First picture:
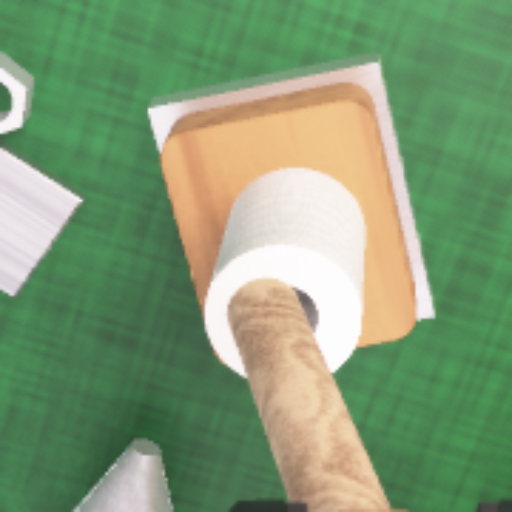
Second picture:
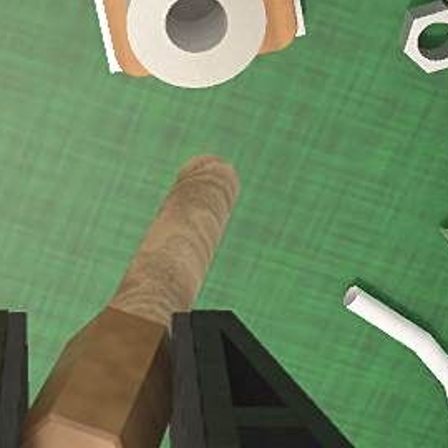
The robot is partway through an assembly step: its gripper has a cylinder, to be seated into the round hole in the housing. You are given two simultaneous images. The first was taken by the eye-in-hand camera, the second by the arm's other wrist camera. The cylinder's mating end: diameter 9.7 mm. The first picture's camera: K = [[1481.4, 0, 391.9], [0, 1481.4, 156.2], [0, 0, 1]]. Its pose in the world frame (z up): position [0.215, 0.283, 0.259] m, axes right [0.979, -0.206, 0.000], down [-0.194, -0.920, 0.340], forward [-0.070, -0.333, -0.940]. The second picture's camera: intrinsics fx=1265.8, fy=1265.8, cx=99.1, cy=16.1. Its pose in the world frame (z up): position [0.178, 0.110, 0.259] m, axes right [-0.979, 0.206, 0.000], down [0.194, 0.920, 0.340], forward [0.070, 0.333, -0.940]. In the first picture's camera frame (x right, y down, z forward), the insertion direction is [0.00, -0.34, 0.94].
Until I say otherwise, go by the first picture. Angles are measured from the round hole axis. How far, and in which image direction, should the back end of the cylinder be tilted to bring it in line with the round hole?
16° to the left
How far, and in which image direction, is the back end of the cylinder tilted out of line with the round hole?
16° to the right
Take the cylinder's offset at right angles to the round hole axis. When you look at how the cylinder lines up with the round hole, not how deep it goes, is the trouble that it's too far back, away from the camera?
No
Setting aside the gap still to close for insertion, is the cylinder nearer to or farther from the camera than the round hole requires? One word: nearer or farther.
nearer
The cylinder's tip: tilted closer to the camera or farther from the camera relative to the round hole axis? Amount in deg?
closer, 1°
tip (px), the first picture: (263, 310)
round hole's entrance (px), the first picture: (283, 317)
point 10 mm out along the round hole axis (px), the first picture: (278, 347)
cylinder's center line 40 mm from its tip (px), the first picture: (332, 486)
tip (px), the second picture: (208, 183)
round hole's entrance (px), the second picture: (196, 23)
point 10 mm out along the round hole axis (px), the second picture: (200, 44)
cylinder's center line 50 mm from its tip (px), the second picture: (132, 347)
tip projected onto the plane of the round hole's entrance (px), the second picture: (195, 105)
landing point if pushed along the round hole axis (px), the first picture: (279, 223)
